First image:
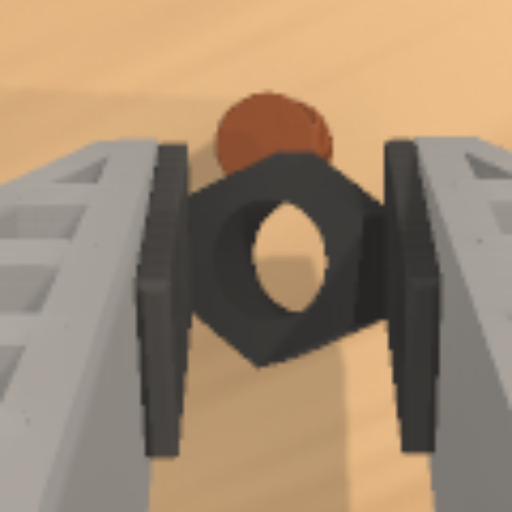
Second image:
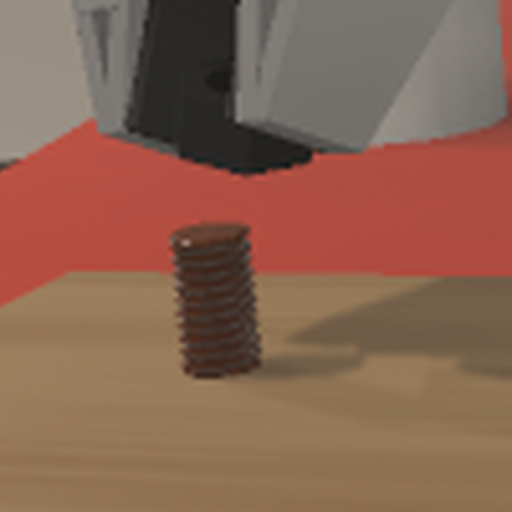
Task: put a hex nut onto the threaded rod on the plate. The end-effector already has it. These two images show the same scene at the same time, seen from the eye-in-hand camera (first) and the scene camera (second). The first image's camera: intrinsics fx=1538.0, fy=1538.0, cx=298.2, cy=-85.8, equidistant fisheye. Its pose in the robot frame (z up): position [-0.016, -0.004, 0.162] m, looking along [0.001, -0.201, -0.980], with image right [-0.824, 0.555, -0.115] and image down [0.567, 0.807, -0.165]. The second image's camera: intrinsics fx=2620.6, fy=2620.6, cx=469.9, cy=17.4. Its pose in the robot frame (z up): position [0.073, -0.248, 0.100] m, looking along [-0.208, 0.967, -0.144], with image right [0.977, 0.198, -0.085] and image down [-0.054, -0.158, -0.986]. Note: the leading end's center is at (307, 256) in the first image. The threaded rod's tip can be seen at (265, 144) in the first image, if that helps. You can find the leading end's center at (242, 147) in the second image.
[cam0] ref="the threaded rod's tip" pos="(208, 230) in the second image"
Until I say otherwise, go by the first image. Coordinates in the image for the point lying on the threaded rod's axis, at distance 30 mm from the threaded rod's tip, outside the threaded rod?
(192, 134)
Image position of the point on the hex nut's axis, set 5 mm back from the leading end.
(279, 259)
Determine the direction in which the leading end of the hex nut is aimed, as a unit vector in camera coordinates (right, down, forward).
[0.38, 0.16, 0.91]
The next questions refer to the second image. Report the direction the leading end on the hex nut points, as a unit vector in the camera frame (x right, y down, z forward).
[-0.11, 0.93, 0.34]
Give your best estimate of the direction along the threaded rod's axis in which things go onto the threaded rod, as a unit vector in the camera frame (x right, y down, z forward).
[0.08, 0.99, 0.14]
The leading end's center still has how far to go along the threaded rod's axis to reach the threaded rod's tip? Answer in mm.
6.2 mm
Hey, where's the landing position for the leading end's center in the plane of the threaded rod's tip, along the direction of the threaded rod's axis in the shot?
(248, 209)
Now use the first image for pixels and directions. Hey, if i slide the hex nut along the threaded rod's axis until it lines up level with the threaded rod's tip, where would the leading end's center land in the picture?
(316, 251)
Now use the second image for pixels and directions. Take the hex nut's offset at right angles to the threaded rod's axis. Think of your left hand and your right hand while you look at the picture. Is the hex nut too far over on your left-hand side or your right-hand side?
It's too far over on the right-hand side.
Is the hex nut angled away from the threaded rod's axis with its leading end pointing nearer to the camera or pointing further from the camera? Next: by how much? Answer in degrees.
Further, 13°
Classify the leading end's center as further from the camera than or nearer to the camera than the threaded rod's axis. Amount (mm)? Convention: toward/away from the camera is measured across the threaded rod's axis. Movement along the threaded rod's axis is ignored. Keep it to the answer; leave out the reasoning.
Further, 8.0 mm
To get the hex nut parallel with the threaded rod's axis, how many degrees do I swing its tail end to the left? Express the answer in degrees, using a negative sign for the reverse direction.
9
